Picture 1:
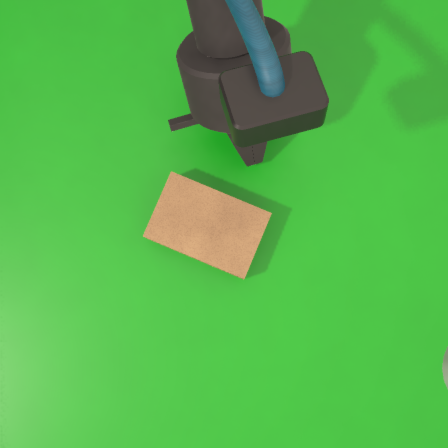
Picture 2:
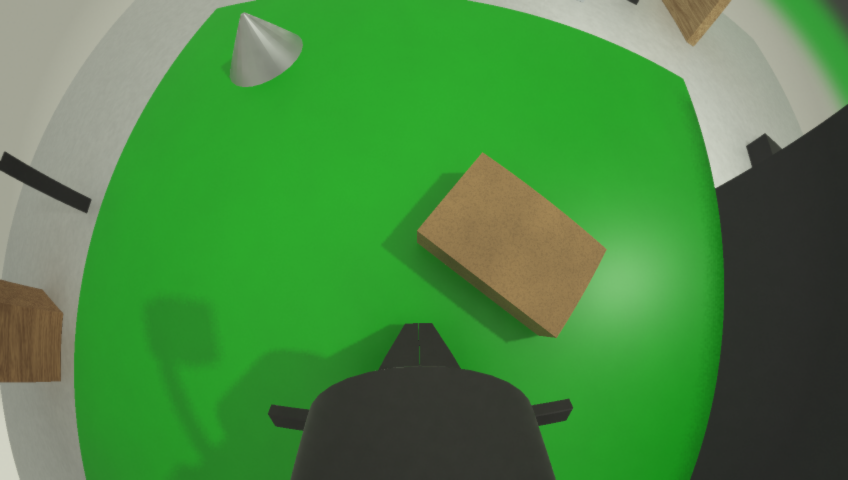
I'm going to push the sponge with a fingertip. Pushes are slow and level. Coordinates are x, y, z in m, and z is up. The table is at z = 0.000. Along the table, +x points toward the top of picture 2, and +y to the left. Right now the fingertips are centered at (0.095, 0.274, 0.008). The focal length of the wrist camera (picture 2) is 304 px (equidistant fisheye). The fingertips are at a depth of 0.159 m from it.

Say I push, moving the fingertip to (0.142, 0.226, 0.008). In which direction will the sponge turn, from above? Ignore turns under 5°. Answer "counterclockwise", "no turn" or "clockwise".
clockwise

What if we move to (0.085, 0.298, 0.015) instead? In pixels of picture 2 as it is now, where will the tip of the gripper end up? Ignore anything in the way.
(372, 345)
